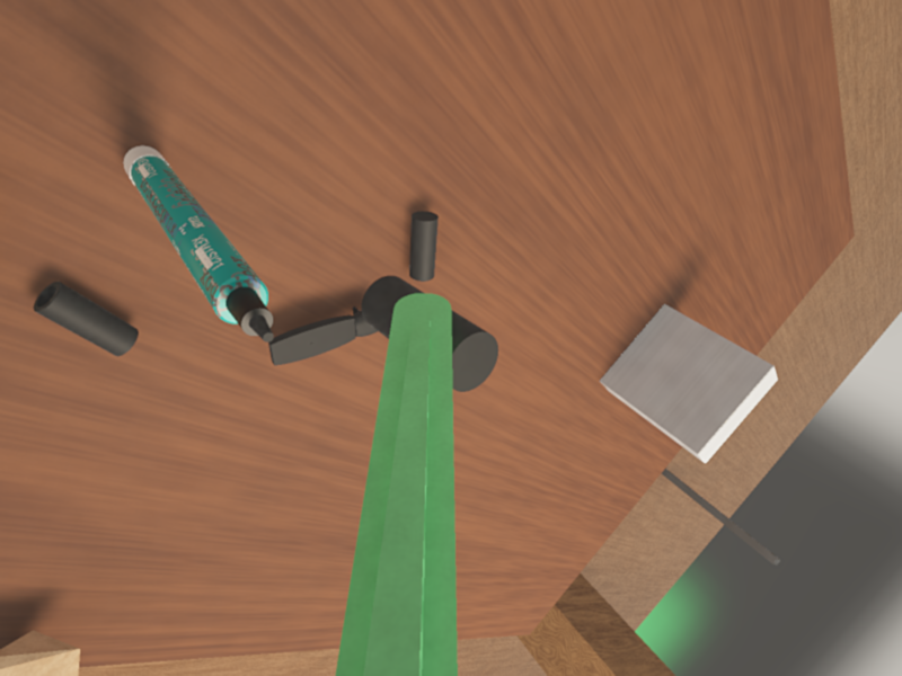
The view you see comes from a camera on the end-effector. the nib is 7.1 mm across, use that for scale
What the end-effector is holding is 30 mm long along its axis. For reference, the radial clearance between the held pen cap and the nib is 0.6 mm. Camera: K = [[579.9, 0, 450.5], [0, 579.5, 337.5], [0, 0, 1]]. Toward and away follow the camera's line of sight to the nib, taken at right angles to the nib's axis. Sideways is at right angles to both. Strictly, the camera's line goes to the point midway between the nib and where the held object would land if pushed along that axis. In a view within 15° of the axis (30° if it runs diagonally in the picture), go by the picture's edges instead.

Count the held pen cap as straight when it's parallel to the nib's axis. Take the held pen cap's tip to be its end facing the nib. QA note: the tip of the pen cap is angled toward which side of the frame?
Left
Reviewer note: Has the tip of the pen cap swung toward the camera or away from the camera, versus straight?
The tip has swung 3° away from the camera.
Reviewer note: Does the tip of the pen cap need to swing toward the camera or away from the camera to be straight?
The tip needs to swing 3° toward the camera.
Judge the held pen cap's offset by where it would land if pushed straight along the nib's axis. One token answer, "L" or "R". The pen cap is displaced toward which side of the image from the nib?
R
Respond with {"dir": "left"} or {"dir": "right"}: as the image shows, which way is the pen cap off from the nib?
{"dir": "right"}
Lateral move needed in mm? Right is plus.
-22 mm
